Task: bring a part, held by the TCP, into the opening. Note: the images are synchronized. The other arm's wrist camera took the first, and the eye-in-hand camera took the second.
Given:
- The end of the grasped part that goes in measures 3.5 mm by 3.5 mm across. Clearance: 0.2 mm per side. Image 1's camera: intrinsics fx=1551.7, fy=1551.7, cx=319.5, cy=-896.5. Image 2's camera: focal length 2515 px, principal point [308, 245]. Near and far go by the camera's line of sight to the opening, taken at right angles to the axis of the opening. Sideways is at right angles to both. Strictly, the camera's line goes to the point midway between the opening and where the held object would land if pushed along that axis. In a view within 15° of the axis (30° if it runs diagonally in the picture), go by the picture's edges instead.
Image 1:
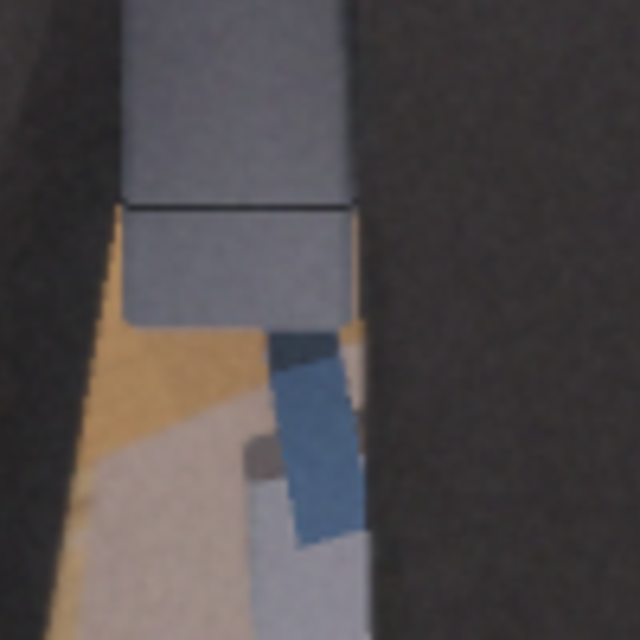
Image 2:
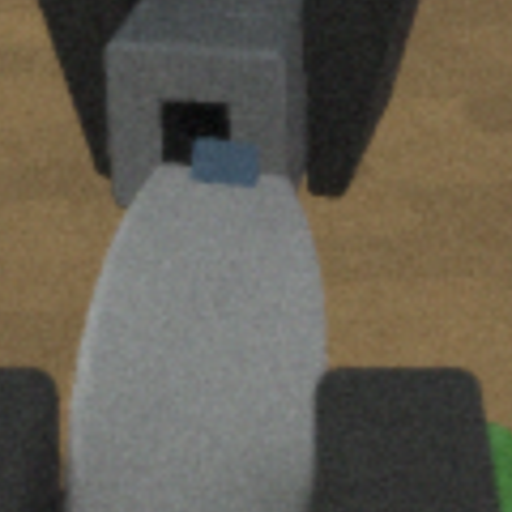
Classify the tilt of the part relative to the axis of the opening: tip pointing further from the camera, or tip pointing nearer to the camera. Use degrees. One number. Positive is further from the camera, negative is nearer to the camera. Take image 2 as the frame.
+11
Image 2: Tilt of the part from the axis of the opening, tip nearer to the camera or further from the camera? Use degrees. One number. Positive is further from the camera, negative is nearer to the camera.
+11
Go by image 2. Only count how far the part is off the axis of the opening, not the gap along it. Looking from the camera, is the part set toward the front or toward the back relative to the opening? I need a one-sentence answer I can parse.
It is set toward the front.
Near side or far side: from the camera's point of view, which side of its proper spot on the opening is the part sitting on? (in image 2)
Near side
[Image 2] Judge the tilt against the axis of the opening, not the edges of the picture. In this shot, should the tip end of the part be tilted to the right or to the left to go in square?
It should be tilted to the right.
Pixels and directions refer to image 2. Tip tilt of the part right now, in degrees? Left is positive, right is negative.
+6°
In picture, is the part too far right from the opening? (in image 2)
Yes
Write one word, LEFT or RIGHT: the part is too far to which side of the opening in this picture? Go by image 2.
RIGHT
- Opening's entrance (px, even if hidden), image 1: [243, 244]
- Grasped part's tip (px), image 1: [301, 339]
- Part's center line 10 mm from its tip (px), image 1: [341, 559]
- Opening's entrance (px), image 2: [195, 133]
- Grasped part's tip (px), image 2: [224, 170]
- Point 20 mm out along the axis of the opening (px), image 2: [104, 288]
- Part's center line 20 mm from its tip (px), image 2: [211, 294]
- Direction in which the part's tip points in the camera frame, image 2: [0.00, -0.33, 0.95]
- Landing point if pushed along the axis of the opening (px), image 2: [242, 137]
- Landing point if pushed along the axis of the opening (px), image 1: [301, 243]
